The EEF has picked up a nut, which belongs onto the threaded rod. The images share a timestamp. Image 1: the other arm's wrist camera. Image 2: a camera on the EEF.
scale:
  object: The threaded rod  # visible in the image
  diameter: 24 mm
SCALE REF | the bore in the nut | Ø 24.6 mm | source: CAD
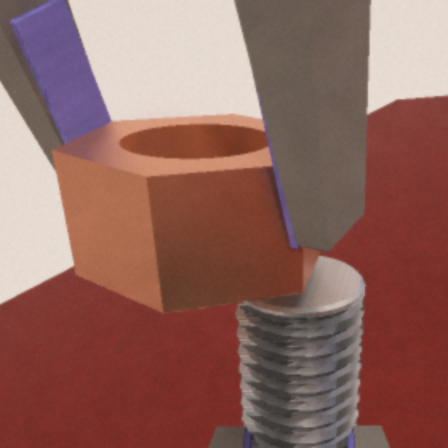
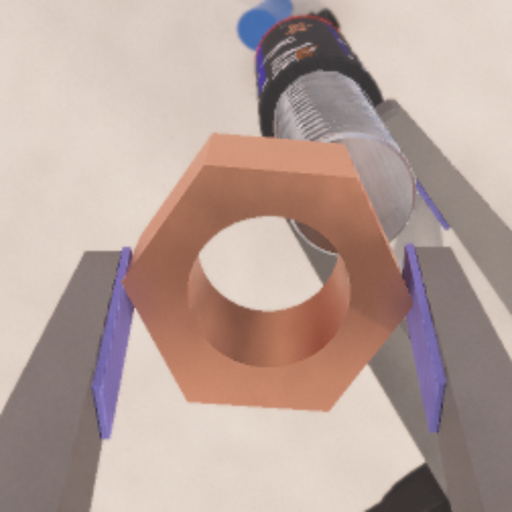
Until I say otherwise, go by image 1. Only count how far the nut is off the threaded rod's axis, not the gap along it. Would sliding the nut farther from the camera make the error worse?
Yes

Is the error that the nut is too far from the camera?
Yes

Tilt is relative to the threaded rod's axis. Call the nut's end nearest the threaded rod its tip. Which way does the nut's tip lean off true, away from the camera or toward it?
Toward

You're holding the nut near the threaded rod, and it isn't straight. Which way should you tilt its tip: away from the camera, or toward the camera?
away

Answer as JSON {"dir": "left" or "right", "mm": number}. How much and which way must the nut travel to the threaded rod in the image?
{"dir": "right", "mm": 16.1}

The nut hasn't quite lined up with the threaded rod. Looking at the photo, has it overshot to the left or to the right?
It has overshot to the left.

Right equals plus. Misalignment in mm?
-16.1 mm
